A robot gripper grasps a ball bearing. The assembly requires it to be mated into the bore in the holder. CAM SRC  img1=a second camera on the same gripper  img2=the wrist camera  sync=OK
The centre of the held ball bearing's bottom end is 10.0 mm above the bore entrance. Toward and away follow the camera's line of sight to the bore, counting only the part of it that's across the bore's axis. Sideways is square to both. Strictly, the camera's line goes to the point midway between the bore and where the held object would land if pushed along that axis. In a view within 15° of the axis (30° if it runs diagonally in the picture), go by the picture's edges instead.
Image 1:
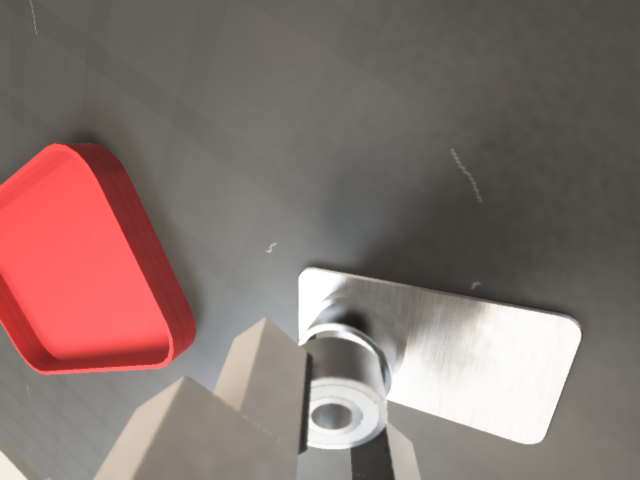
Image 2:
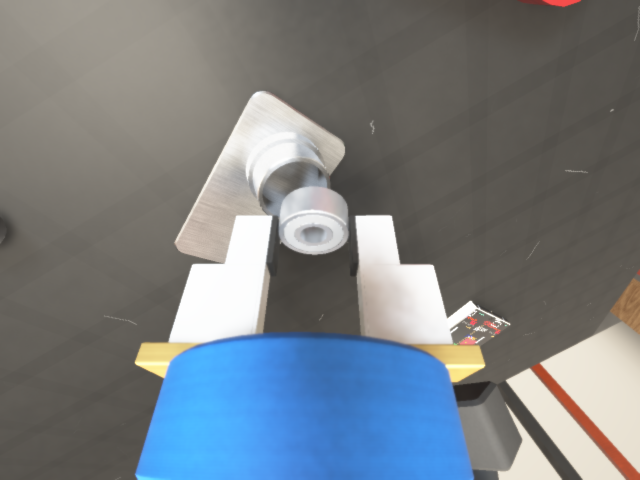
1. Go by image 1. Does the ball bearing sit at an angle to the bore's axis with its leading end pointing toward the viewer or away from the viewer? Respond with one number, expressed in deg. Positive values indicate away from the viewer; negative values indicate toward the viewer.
-1

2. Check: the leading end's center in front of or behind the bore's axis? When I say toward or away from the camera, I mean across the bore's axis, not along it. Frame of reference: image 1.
In front

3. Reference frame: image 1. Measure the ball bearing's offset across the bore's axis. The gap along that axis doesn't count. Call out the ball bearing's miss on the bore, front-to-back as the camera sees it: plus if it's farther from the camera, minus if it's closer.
-6.4 mm

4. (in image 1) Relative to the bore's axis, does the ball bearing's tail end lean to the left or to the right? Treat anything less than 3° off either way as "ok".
Right

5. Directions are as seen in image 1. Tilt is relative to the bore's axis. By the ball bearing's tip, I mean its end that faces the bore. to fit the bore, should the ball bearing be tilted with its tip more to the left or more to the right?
right

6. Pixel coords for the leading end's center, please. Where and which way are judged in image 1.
[331, 373]

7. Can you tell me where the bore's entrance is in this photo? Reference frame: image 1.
[341, 368]

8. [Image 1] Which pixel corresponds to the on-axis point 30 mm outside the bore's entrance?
[301, 455]

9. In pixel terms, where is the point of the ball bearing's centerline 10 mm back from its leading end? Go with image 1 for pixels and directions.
[331, 406]

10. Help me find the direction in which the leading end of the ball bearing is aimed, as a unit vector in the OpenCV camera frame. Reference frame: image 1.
[0.03, -0.44, 0.90]

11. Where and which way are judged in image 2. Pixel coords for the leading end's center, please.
[314, 211]

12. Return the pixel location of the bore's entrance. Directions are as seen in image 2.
[295, 192]

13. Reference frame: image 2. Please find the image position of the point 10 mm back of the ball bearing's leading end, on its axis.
[313, 229]

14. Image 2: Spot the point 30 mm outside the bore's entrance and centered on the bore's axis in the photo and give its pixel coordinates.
[316, 235]

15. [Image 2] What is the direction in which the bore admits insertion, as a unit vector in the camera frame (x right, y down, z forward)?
[-0.31, -0.63, 0.71]

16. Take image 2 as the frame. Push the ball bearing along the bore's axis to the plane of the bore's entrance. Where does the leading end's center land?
[307, 198]

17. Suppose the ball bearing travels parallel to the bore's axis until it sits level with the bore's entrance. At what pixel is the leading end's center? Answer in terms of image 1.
[342, 351]

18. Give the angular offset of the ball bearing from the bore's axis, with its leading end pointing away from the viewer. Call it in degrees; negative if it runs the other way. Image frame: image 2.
-5
